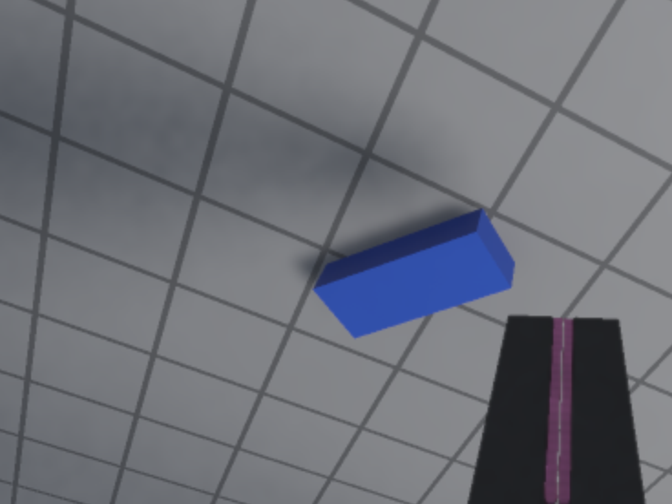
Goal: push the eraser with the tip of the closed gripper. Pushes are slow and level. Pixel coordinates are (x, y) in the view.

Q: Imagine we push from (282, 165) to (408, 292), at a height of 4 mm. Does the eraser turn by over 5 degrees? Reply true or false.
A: true
